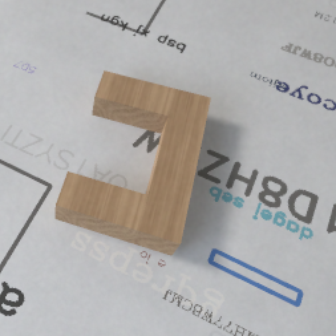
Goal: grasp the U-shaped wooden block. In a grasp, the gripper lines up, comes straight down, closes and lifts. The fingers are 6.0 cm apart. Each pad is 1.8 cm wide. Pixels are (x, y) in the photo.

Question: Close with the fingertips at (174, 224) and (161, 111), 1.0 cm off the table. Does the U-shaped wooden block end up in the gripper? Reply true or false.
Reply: false
